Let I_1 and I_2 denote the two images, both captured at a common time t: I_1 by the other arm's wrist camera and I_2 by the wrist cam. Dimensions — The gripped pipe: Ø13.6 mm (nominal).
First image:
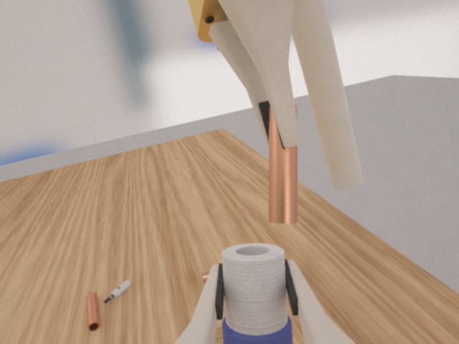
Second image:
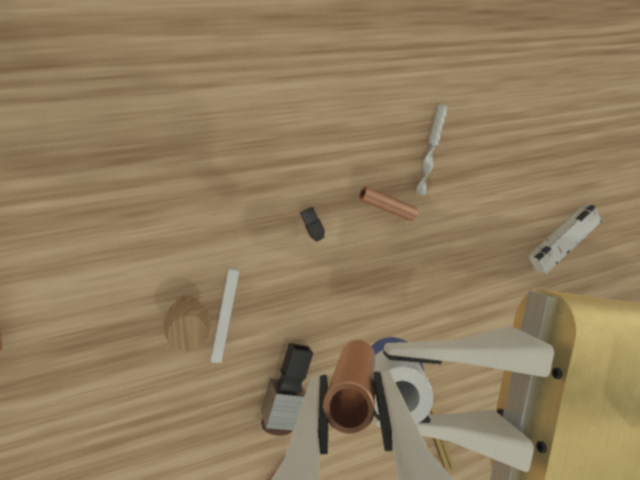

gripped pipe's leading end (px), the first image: (283, 222)
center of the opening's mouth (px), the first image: (252, 250)
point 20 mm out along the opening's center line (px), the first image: (249, 201)
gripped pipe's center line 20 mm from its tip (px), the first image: (283, 180)
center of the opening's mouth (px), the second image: (402, 397)
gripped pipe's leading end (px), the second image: (357, 357)
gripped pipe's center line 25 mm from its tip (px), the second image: (354, 374)
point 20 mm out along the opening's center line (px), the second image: (410, 420)
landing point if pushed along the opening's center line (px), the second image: (357, 351)
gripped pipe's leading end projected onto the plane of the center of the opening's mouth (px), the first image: (283, 237)
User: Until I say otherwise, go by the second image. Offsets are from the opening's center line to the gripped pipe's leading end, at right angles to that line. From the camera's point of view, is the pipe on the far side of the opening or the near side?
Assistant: The near side
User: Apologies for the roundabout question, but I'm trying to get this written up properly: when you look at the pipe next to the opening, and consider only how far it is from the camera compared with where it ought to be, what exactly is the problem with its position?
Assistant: It's too close to the camera
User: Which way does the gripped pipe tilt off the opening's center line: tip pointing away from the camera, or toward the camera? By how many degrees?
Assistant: away, 5°
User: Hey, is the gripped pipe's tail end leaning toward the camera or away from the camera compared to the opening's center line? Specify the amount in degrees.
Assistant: toward, 5°
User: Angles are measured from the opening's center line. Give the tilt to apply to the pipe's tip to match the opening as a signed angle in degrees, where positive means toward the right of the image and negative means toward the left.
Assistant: -3°
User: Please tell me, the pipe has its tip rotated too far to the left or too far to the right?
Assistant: Too far to the right.
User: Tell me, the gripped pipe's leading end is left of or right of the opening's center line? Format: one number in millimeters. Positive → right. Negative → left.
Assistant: -14
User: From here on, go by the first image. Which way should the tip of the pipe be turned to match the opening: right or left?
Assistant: Right
